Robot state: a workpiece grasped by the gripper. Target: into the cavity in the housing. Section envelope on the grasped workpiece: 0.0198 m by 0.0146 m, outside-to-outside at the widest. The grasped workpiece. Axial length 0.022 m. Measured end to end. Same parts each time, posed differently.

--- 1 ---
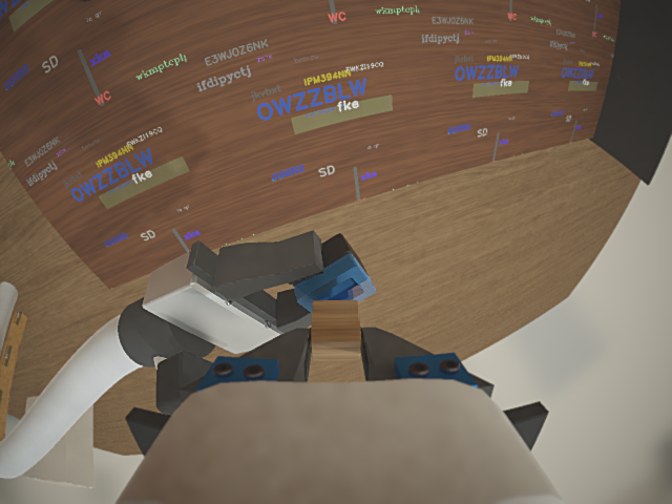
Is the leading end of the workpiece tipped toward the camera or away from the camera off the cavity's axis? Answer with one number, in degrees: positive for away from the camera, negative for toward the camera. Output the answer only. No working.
12
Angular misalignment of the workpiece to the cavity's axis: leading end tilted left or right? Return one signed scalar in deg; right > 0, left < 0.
15
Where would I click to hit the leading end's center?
x=335, y=310
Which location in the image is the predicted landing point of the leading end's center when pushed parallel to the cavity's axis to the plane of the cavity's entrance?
x=330, y=298
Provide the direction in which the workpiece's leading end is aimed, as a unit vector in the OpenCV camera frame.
[0.00, -0.61, 0.80]

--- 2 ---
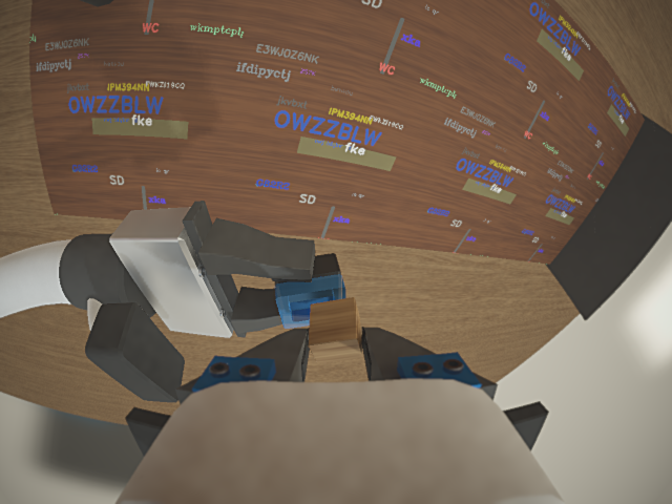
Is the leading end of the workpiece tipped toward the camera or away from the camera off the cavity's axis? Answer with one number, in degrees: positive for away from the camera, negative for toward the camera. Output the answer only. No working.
7
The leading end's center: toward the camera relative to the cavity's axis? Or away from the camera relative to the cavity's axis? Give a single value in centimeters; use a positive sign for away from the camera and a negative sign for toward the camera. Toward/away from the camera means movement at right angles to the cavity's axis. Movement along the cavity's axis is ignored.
-0.4
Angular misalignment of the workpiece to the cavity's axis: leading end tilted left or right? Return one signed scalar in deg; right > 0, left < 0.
10
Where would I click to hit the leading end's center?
x=335, y=310
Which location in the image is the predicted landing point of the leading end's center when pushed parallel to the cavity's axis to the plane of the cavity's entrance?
x=333, y=300
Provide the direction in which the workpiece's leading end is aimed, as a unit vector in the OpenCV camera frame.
[0.00, -0.61, 0.80]

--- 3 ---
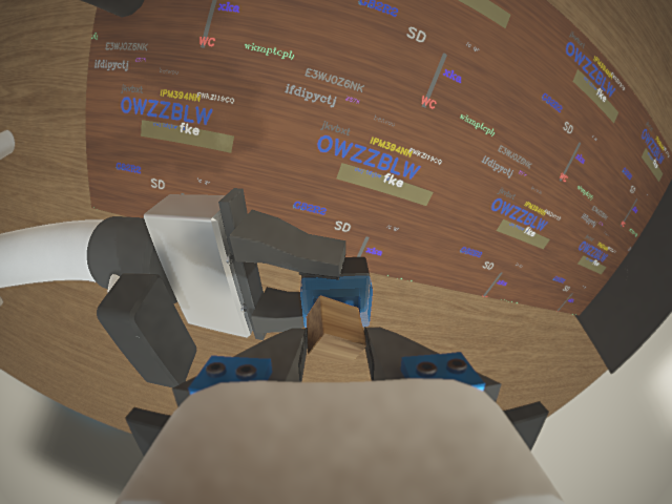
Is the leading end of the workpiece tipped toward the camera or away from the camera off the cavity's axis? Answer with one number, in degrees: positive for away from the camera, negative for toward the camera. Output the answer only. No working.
3
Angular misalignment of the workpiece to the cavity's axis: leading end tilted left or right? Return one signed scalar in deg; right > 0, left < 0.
-3
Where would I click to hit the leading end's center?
x=332, y=312
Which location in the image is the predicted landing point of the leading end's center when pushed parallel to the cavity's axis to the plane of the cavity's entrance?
x=332, y=310
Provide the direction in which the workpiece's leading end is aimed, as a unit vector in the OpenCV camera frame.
[-0.09, -0.54, 0.84]

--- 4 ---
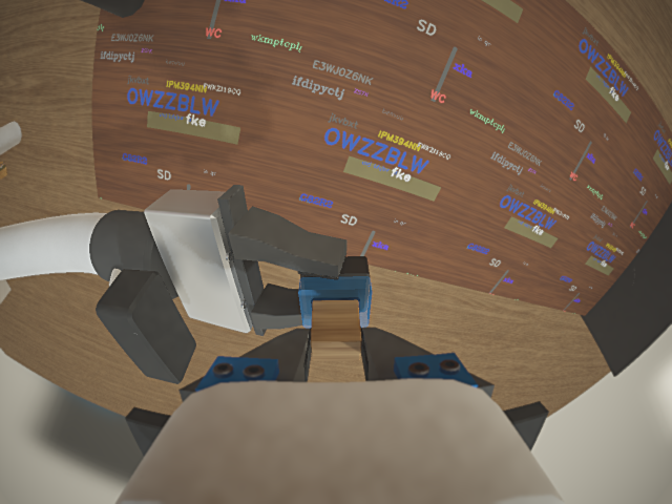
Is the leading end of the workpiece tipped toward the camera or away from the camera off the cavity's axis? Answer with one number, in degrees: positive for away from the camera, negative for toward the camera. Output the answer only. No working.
0
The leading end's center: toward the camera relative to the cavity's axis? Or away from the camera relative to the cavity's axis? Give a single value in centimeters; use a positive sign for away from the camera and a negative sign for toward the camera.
0.0
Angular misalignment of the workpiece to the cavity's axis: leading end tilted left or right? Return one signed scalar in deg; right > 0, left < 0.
0
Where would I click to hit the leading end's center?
x=335, y=310
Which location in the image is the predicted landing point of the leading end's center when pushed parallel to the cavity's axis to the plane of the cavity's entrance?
x=335, y=310
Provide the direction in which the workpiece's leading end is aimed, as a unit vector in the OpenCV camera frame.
[0.00, -0.61, 0.80]

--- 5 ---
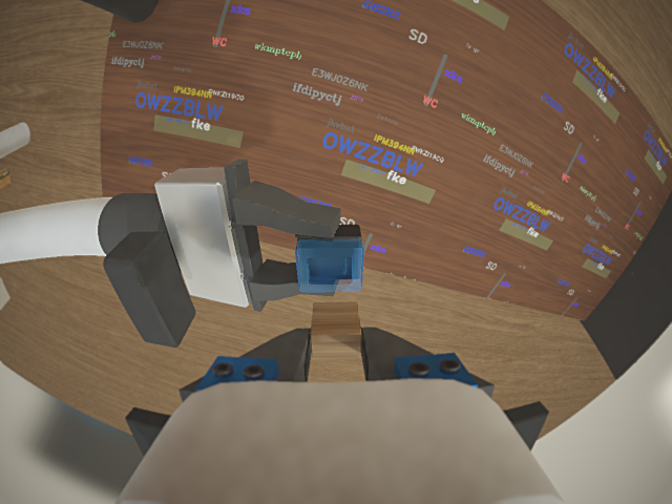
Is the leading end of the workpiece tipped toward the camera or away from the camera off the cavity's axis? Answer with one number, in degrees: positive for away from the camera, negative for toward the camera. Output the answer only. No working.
9
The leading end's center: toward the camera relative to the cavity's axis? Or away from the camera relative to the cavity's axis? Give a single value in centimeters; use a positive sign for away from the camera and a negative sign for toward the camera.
1.2
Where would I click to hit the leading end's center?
x=335, y=314
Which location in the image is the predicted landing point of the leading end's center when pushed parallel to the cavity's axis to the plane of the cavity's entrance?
x=335, y=290
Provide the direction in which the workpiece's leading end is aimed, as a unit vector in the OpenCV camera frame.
[0.00, -0.42, 0.91]

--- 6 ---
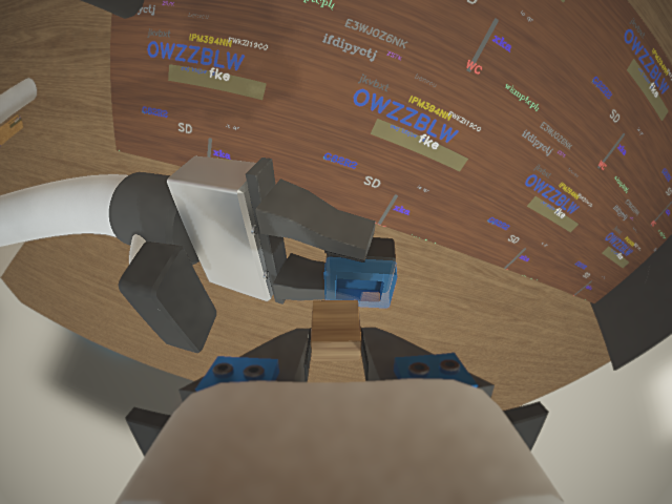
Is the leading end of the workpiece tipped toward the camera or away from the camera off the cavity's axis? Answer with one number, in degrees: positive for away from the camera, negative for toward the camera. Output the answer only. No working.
9
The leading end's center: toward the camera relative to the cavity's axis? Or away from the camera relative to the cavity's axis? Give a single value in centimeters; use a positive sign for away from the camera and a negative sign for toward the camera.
0.4
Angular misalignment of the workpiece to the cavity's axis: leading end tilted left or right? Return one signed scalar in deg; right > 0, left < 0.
-5
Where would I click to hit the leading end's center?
x=335, y=310
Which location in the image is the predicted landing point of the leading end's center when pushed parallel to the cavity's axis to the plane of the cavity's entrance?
x=337, y=295
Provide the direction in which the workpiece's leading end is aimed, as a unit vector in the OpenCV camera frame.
[0.00, -0.61, 0.80]

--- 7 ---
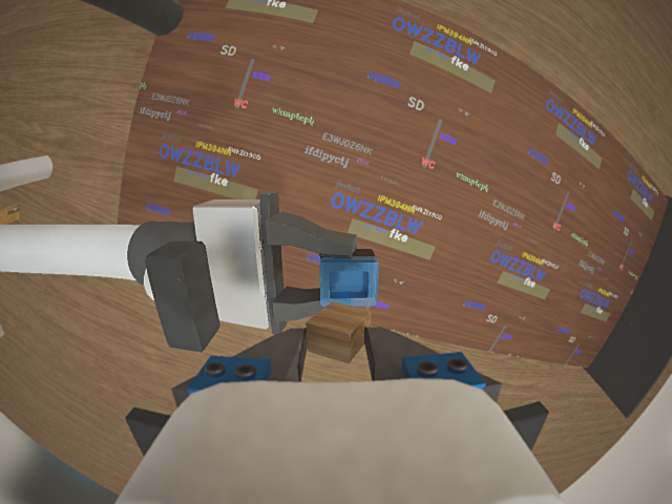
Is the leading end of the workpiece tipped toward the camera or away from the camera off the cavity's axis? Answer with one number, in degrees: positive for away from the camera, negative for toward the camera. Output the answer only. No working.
7
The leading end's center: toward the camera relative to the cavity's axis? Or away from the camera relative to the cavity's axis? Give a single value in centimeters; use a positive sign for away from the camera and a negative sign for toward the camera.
0.3
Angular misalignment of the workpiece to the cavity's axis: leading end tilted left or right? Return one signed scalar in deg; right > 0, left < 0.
27
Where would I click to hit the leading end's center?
x=350, y=319
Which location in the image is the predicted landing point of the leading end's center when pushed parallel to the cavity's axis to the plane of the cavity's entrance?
x=347, y=290
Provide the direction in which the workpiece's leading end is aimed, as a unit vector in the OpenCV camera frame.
[0.46, -0.23, 0.85]
